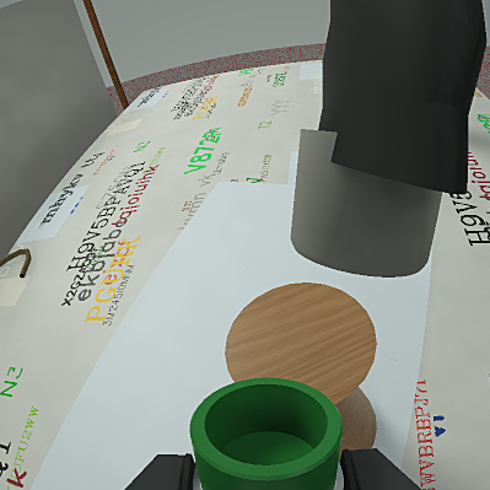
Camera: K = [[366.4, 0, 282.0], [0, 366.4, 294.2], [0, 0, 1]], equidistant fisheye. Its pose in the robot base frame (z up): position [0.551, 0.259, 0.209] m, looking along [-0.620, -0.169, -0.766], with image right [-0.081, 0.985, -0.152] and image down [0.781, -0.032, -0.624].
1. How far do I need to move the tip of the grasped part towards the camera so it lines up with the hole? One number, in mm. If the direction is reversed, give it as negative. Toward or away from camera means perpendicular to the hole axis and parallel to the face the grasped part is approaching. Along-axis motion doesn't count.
+4
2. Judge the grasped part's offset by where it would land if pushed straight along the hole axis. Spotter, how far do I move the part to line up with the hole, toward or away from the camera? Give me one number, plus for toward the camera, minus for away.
+4 mm
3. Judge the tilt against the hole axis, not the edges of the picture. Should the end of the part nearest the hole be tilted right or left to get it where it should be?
right
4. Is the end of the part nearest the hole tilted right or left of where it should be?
left
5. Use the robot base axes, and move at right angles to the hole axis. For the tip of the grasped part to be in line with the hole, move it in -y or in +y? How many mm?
-y, 11 mm
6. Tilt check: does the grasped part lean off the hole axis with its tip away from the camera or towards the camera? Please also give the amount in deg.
Away, 3°
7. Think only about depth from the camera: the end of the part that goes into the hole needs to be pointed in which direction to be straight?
Toward the camera
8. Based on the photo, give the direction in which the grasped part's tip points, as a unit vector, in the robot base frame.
[0.44, -0.18, -0.88]
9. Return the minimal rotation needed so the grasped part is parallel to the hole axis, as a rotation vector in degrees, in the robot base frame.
[4, -3, 3]
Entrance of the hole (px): (266, 419)
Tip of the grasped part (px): (358, 250)
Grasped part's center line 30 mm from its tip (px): (388, 10)
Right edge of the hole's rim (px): (327, 422)
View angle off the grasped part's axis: 73°
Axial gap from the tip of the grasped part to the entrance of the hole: 25 mm
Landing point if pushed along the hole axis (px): (344, 407)
